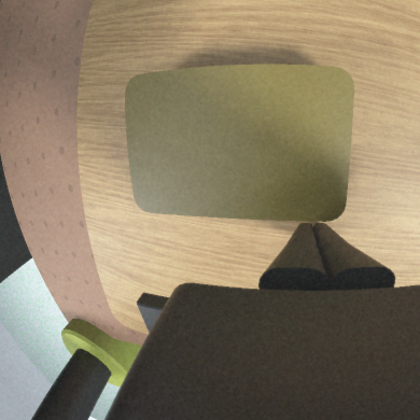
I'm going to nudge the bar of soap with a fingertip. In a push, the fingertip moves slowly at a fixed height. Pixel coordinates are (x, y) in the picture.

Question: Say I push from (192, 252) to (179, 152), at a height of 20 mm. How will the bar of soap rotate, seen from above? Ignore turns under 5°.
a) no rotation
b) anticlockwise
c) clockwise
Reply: c
